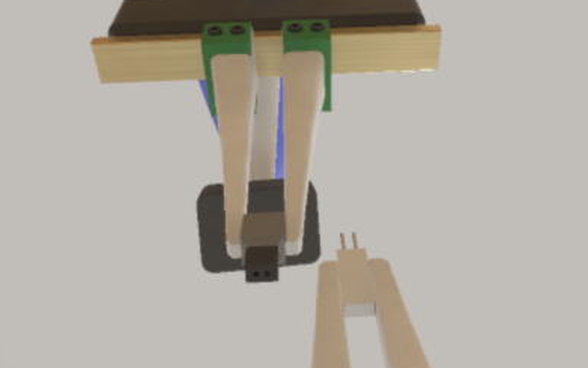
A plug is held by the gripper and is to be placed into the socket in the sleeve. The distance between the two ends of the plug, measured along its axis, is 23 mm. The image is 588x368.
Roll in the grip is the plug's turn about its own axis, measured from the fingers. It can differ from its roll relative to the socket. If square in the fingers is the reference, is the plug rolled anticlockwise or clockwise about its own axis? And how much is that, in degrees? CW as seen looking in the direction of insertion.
Can't tell exactly from this view: probably between 4° clockwise and 25° anticlockwise. A closer look or another angle would help.
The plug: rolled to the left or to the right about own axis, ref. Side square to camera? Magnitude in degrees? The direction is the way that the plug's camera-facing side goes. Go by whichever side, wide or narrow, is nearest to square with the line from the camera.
Can't tell exactly from this view: probably between 18° left and 11° right. A closer look or another angle would help.
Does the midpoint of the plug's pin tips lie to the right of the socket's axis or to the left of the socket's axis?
right
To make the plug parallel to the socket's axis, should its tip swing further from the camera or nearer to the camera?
further
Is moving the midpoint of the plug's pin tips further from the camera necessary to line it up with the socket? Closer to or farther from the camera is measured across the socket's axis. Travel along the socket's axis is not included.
yes
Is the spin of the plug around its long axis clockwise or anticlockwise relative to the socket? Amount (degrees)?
Unclear from this view: somewhere between 17° clockwise and 12° anticlockwise. A closer look or another angle would help.
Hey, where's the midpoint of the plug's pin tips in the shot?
(347, 233)
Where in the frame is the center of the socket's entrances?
(261, 274)
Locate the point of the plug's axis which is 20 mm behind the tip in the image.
(357, 298)
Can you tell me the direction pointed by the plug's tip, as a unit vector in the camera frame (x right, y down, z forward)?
[-0.07, -0.49, 0.87]
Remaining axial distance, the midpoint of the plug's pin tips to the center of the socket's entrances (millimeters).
5.7 mm
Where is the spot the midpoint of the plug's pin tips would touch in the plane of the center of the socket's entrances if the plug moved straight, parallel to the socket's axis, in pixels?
(345, 220)
